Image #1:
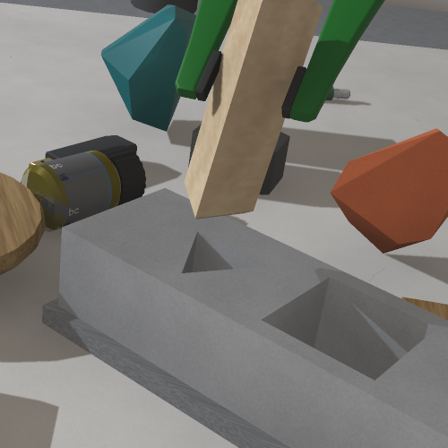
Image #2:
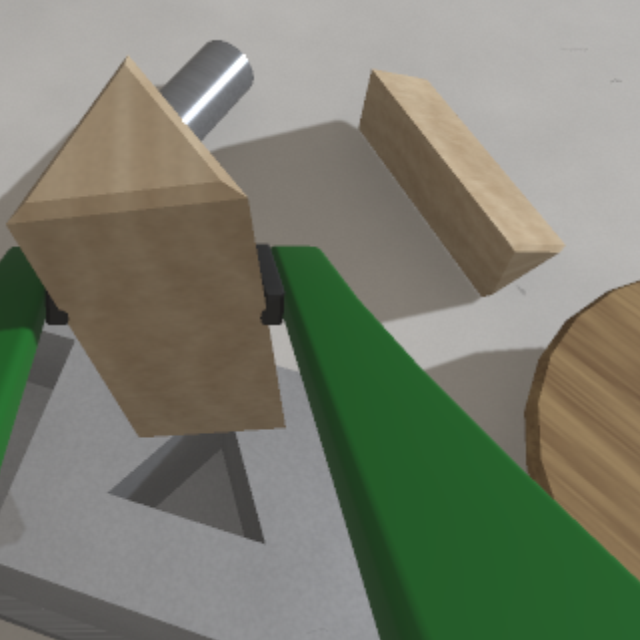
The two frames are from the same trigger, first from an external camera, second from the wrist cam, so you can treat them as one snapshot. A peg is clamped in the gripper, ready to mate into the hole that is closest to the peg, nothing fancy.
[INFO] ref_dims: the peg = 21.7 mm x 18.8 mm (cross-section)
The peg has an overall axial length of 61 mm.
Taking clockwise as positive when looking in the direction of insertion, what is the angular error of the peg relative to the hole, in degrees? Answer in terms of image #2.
-18°

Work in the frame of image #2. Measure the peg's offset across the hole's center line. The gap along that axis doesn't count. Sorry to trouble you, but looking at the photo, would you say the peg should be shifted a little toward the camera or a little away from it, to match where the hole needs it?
toward

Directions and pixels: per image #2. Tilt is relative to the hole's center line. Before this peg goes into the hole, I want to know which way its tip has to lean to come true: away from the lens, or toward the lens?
Toward the lens

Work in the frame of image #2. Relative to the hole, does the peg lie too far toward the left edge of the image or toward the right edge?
It lies too far toward the right edge.

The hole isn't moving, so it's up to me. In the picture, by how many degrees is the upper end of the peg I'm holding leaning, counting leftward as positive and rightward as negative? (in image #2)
8°

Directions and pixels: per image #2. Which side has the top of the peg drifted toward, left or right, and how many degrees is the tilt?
Left, 8°

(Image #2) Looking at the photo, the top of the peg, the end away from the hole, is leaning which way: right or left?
left
